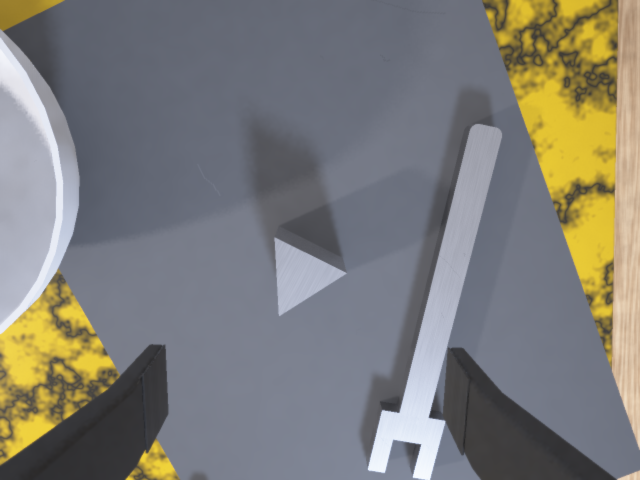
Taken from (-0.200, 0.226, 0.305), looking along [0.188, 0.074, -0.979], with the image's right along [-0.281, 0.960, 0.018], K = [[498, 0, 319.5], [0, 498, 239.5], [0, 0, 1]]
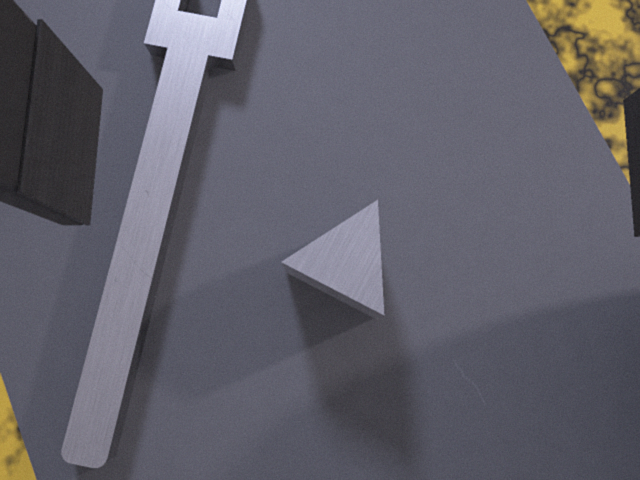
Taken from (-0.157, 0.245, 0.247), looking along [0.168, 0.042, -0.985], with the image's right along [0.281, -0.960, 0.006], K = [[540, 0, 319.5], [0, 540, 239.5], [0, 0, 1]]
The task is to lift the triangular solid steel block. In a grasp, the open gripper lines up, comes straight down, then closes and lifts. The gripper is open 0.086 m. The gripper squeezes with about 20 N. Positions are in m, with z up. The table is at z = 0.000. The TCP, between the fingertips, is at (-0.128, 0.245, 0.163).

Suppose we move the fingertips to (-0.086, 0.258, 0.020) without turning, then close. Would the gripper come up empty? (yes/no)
yes

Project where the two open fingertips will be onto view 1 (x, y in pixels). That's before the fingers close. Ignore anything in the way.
(238, 334) and (380, 336)

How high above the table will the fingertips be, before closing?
0.020 m
